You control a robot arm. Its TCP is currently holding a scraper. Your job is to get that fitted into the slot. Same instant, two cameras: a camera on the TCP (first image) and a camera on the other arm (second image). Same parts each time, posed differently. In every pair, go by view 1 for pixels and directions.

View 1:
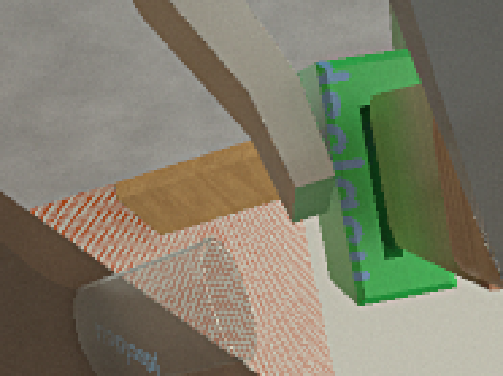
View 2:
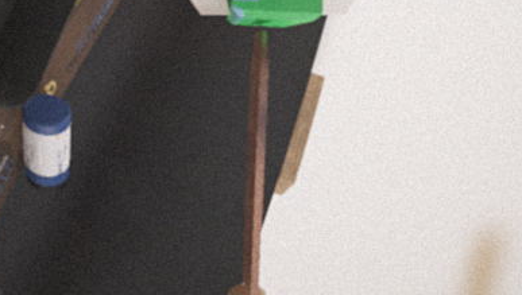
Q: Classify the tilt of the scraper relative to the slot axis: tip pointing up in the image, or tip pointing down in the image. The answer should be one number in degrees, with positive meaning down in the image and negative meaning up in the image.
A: 0.0

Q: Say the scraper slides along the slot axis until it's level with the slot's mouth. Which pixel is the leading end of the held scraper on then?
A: (380, 169)

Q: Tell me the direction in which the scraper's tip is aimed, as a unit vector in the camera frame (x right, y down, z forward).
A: [-0.24, -0.18, 0.95]

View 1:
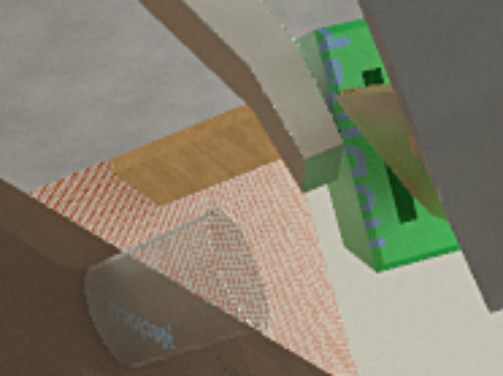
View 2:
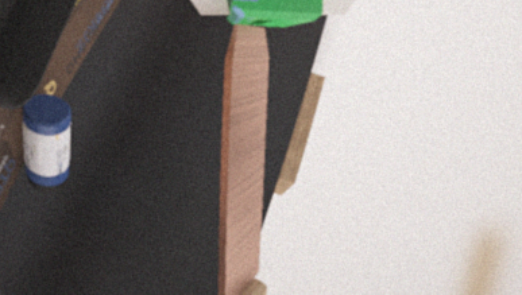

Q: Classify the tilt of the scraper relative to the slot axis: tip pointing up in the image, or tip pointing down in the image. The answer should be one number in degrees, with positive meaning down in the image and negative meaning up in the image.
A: 0.0

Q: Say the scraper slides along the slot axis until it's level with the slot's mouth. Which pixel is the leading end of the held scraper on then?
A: (379, 151)

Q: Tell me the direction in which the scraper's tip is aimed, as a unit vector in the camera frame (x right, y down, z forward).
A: [-0.24, -0.21, 0.95]

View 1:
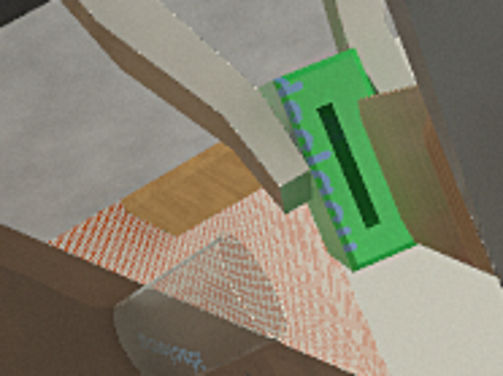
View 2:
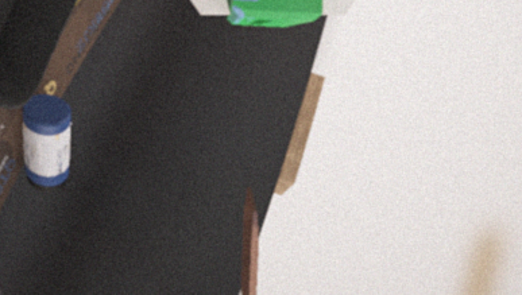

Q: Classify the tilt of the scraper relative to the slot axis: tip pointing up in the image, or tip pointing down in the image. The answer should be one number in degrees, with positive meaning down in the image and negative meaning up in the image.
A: 0.1

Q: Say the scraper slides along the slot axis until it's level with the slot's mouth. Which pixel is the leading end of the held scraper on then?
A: (348, 164)

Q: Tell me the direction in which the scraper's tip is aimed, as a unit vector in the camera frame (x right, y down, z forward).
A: [-0.24, -0.18, 0.95]

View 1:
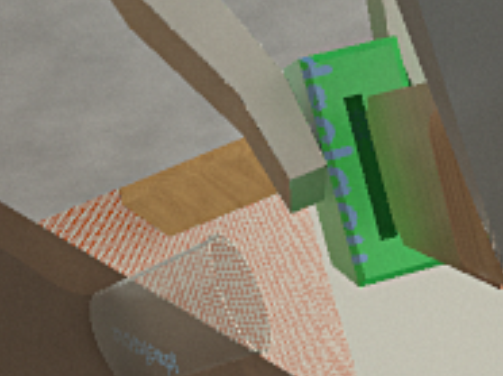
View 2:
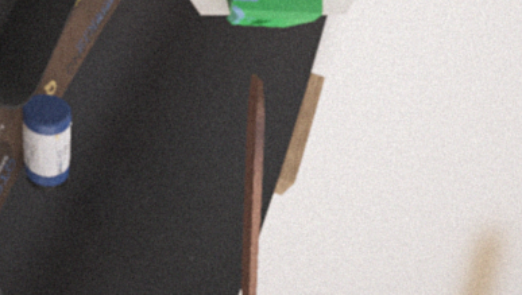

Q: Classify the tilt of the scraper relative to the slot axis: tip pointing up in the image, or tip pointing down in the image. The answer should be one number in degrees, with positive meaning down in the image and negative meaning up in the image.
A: 0.0

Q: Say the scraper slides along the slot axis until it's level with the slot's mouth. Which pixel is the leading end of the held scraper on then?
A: (371, 168)

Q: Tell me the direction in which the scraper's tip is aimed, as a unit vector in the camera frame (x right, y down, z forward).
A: [-0.24, -0.18, 0.95]

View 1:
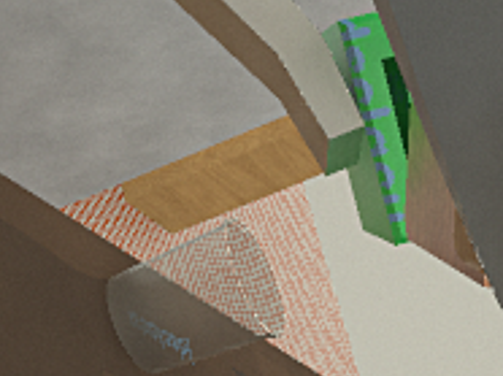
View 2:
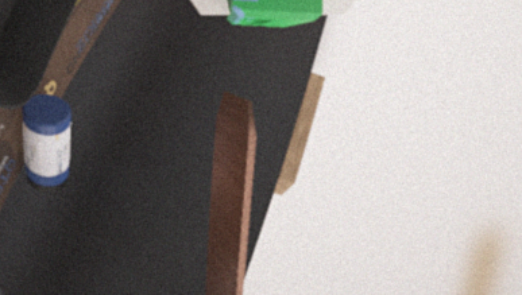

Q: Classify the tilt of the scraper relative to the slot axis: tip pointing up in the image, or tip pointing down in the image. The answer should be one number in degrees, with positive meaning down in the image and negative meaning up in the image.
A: -0.5

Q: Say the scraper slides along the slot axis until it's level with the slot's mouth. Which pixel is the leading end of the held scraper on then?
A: (391, 161)

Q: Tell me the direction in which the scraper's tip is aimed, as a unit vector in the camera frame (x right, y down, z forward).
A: [-0.20, -0.19, 0.96]
